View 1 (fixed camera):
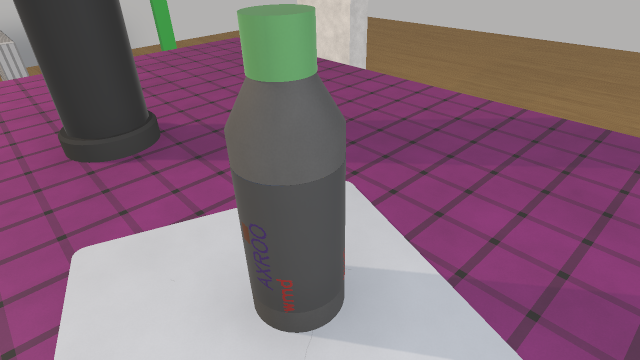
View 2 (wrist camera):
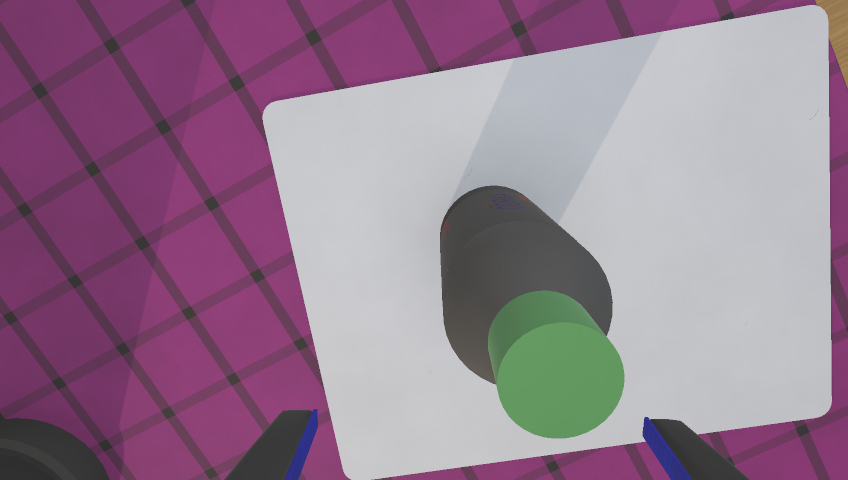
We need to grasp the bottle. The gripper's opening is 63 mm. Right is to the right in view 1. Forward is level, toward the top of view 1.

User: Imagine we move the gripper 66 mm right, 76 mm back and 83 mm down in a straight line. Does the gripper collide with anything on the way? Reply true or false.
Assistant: false
